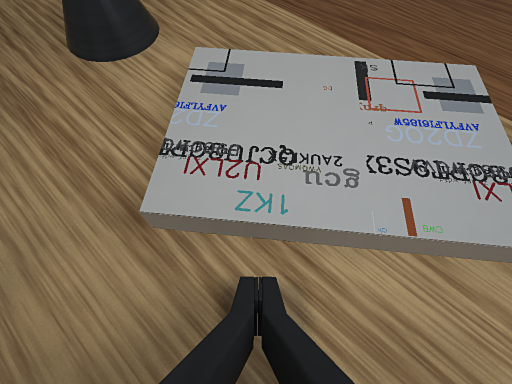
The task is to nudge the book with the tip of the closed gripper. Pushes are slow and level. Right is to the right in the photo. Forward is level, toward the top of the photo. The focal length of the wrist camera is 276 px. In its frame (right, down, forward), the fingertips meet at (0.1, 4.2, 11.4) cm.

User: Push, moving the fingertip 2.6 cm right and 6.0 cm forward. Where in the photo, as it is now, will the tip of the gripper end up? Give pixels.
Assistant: (307, 172)

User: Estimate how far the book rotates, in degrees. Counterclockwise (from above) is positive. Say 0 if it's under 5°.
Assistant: 0

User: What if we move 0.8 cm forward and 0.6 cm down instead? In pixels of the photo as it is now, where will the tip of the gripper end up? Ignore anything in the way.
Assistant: (257, 275)

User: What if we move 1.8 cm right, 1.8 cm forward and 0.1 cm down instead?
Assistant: (297, 251)
